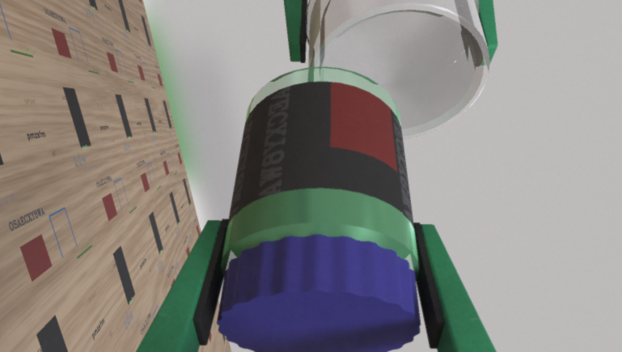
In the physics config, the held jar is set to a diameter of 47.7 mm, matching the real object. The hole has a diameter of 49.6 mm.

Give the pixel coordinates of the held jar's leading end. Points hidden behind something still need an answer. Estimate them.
(323, 125)

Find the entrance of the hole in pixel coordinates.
(396, 84)

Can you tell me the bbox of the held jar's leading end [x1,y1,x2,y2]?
[253, 68, 393, 169]

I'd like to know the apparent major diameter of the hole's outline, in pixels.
159 px

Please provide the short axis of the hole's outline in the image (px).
115 px

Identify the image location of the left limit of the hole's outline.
(320, 89)

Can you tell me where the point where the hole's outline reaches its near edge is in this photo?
(399, 16)

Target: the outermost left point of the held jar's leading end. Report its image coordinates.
(255, 129)

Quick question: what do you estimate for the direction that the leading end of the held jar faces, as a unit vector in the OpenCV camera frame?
[0.01, -0.81, 0.59]

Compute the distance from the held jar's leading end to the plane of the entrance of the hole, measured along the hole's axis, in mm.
13.2 mm

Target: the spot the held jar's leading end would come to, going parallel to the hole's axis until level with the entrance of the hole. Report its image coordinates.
(323, 94)

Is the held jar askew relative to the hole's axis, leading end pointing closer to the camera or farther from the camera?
farther

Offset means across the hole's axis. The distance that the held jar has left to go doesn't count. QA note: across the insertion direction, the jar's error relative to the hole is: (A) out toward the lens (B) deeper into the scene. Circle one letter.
B

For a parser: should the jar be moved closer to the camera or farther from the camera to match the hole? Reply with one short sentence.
It should be moved closer to the camera.
